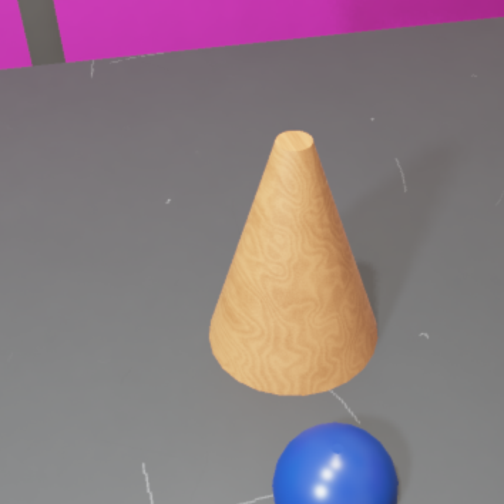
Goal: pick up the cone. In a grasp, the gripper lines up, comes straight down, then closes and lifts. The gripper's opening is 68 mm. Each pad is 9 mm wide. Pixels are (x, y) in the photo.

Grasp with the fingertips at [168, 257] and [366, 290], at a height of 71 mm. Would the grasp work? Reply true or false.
false
